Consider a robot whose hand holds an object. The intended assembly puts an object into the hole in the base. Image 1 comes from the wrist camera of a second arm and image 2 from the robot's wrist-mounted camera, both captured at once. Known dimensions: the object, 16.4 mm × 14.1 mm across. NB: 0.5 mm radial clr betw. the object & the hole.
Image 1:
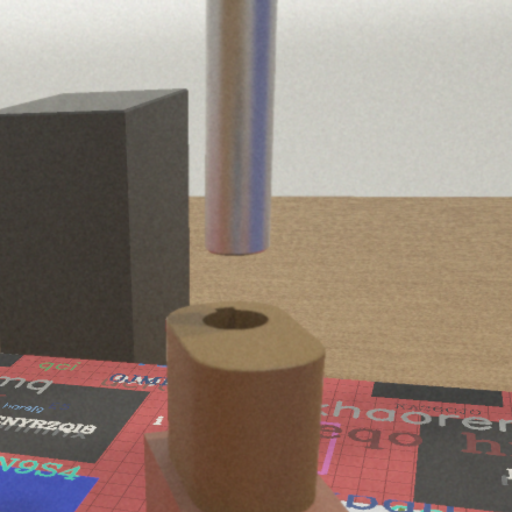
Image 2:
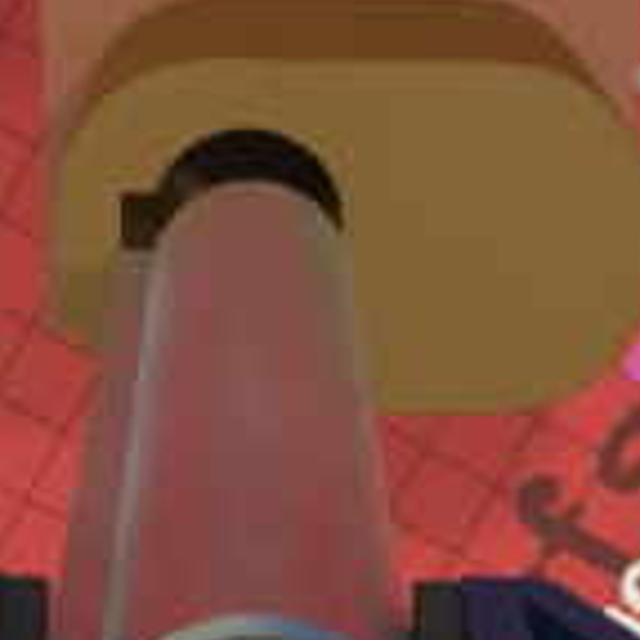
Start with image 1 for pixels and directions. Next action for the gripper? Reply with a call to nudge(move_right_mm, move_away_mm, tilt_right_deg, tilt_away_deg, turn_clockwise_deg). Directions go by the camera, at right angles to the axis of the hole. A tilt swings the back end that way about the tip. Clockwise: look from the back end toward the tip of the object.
nudge(-0.1, 0.2, 0, 0, 0)
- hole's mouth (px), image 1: [235, 319]
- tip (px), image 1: [237, 248]
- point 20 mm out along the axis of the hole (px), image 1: [236, 232]
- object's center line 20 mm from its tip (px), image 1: [238, 154]
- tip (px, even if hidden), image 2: [250, 274]
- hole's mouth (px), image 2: [246, 222]
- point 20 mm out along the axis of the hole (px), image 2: [247, 288]
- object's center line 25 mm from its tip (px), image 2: [251, 374]
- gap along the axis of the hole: 16.4 mm
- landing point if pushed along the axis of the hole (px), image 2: [249, 222]
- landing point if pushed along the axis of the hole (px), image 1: [235, 319]
